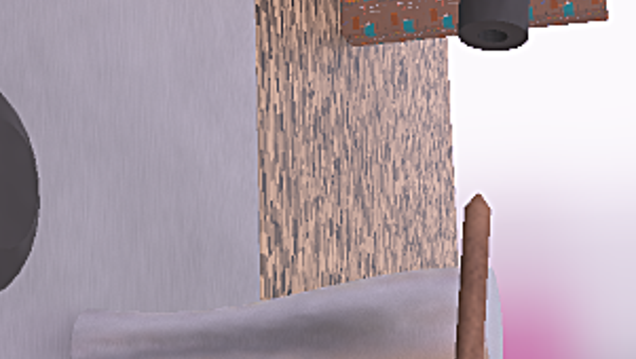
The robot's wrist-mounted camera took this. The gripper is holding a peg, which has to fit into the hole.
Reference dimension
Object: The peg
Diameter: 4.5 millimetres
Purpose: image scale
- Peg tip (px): (478, 194)
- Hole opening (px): (493, 36)
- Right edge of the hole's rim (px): (507, 36)
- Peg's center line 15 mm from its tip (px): (473, 278)
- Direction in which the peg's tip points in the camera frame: [0.06, -0.90, 0.44]
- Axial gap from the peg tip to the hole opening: 27 mm
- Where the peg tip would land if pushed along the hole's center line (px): (484, 47)
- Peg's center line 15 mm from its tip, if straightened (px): (474, 282)
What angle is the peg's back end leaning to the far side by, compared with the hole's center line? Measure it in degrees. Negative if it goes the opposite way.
-7.8
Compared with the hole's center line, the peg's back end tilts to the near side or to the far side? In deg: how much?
7.8° to the near side
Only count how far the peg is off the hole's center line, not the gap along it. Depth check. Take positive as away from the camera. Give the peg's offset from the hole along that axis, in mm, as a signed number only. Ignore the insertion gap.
+5
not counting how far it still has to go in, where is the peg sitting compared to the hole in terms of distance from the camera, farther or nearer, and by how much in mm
farther, 5 mm
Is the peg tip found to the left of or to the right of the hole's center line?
Left
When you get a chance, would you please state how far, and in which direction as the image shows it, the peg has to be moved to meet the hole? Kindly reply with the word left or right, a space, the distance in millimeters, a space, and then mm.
right 1 mm
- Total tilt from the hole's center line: 7.8°
